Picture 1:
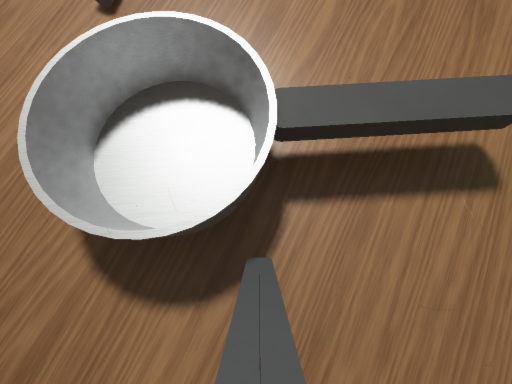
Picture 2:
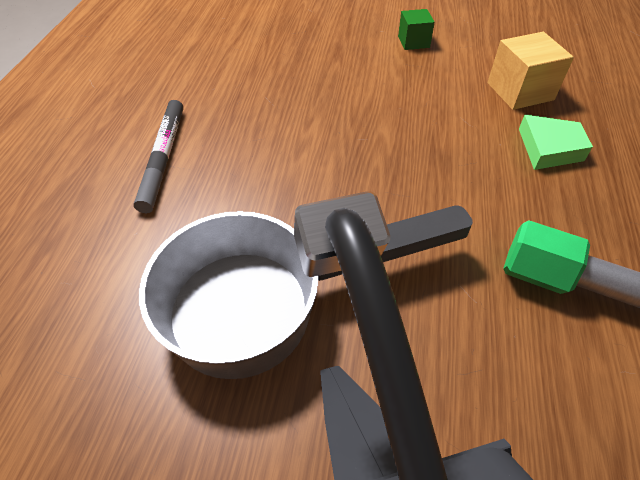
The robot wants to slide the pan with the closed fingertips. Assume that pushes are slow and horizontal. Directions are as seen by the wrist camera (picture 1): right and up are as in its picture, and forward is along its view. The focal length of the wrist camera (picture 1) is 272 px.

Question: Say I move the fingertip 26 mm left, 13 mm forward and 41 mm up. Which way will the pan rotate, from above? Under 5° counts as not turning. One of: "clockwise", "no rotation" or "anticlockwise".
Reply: no rotation
